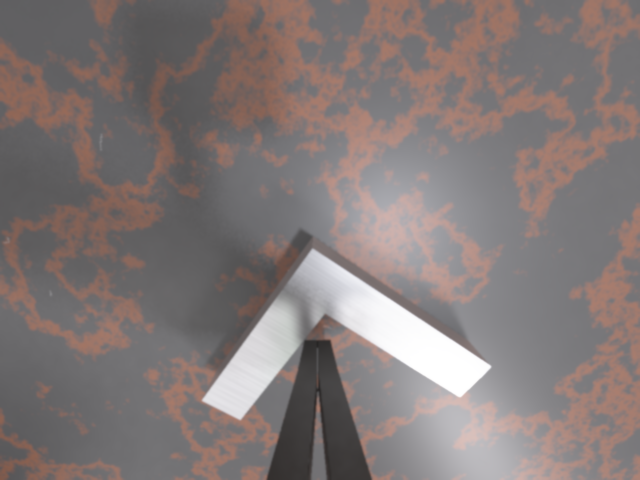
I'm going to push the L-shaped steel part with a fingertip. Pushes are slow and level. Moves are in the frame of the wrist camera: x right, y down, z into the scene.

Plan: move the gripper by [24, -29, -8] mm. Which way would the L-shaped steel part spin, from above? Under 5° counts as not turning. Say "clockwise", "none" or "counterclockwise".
none
